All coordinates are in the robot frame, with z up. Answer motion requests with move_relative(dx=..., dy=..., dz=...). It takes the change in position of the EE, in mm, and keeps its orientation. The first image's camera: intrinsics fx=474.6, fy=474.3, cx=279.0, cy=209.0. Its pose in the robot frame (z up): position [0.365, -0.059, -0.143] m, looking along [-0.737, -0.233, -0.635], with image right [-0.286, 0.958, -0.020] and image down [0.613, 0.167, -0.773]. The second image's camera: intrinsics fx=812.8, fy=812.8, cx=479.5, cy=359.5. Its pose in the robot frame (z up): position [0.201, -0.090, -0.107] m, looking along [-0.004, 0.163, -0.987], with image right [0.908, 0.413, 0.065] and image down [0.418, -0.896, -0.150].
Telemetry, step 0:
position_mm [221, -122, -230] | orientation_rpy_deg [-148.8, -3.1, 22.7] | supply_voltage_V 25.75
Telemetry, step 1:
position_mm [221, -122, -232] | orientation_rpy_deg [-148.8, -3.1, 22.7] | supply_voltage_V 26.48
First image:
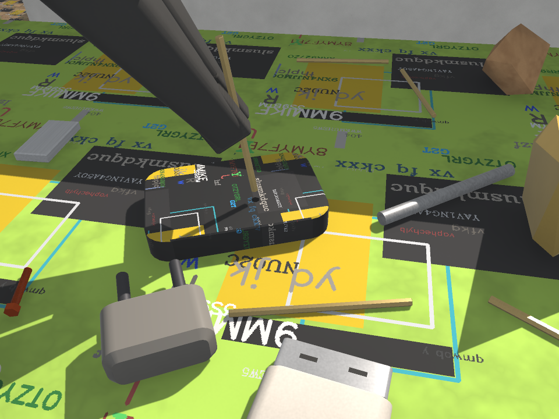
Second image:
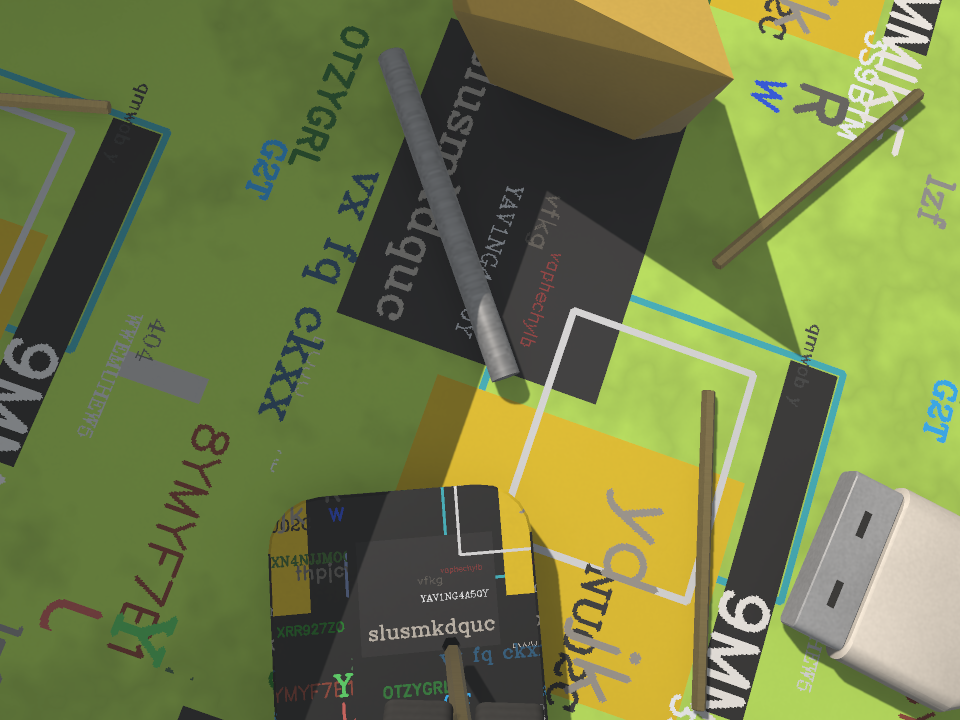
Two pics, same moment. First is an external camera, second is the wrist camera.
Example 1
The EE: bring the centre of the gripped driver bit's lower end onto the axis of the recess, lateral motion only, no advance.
move_relative(dx=0, dy=0, dz=0)
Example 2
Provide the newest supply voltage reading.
26.48 V
